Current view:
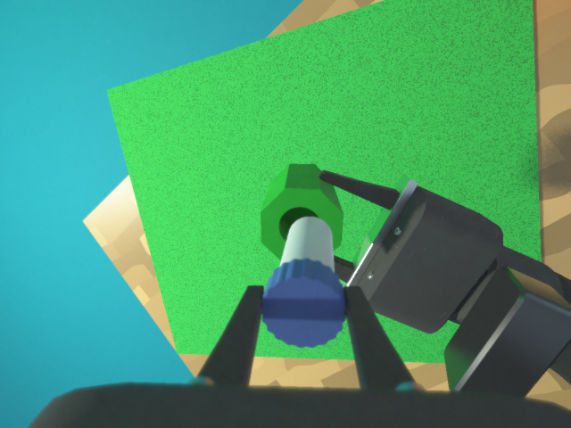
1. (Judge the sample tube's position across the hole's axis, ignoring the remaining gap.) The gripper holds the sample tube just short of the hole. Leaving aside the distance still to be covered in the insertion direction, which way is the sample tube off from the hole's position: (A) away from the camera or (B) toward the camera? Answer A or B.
B
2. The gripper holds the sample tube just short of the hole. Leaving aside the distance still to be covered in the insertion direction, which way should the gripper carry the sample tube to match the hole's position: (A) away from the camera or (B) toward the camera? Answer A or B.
A
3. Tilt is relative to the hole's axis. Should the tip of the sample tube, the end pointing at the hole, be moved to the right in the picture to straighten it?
No
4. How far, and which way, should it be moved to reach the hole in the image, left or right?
5.5 mm left
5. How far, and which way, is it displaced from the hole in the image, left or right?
5.5 mm right
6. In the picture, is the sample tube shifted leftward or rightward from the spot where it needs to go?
It's shifted rightward.
